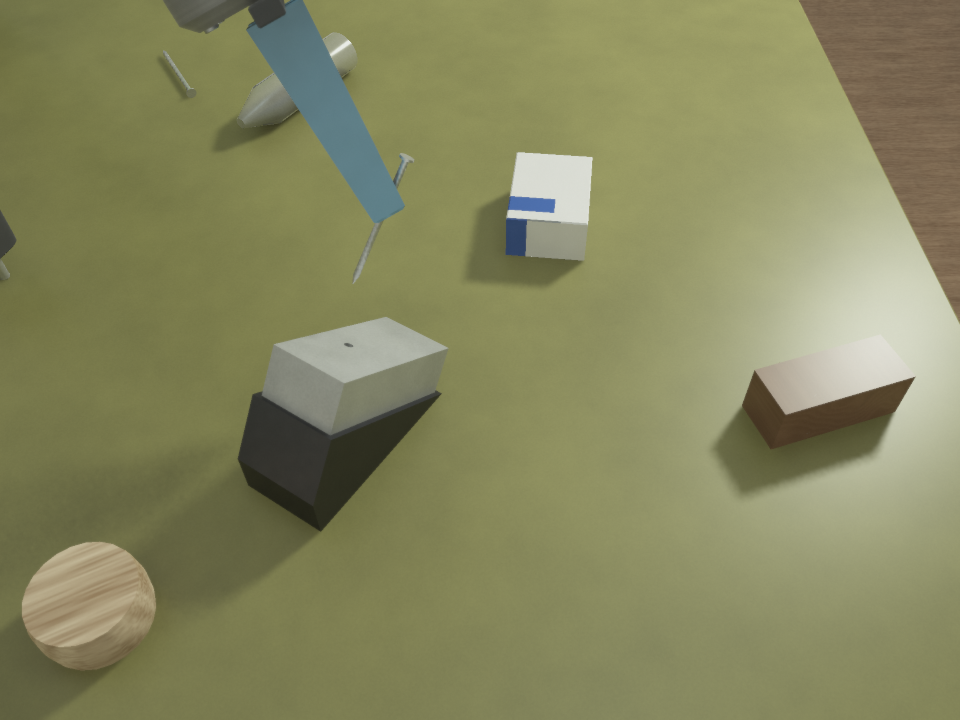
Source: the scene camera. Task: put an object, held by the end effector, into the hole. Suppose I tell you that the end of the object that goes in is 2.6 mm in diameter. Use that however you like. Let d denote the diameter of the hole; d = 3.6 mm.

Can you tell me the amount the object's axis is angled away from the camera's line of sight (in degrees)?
67°
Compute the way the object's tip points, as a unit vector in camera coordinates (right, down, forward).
[-0.42, 0.81, 0.40]
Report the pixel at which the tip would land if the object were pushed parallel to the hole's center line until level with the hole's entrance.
[342, 323]
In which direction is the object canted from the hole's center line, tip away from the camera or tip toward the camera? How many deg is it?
away, 5°
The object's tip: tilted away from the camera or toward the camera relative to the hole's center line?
away
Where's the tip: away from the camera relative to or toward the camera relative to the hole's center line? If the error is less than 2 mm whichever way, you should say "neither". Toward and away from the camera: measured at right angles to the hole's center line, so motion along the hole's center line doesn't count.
away
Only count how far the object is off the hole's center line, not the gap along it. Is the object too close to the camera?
No.
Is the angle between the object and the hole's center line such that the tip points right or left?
left
